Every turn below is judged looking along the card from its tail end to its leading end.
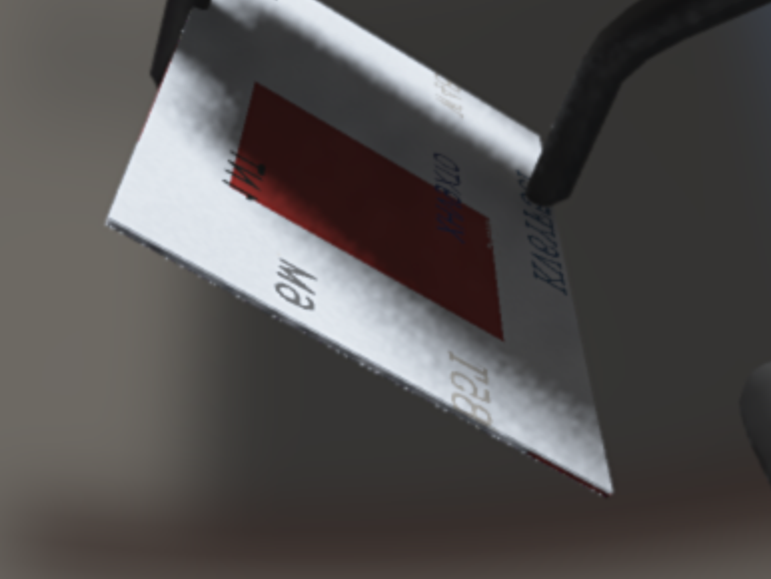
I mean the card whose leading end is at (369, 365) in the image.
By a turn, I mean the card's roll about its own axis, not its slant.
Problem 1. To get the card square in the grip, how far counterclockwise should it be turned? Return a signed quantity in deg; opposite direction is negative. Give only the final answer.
-15
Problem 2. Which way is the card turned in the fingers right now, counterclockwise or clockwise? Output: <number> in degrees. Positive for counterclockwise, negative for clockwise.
+15
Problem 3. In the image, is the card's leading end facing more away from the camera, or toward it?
toward
